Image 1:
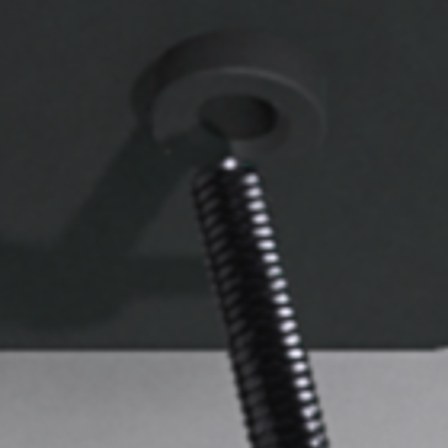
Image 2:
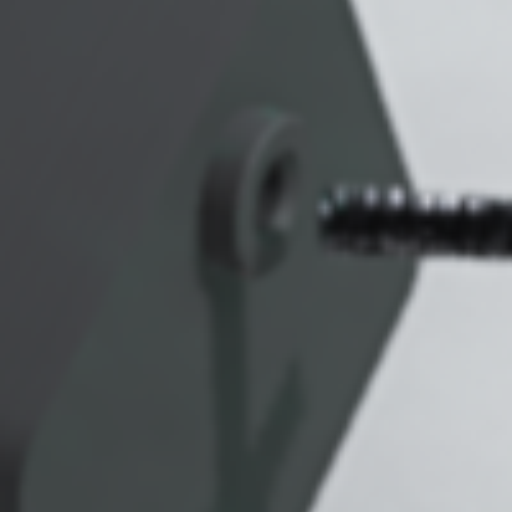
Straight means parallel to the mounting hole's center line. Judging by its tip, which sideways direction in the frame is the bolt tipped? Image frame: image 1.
Left

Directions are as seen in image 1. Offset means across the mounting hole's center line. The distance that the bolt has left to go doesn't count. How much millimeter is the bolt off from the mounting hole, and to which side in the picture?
1.1 mm to the left

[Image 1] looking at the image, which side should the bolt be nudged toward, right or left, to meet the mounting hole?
right

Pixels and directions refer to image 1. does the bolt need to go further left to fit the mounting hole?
no
